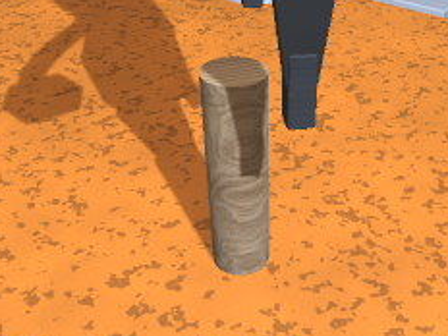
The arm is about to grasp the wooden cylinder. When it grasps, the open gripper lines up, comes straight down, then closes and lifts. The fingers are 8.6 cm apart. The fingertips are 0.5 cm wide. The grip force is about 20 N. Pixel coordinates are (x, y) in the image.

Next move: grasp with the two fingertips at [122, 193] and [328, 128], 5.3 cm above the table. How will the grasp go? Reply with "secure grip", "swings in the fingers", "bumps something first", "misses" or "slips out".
secure grip
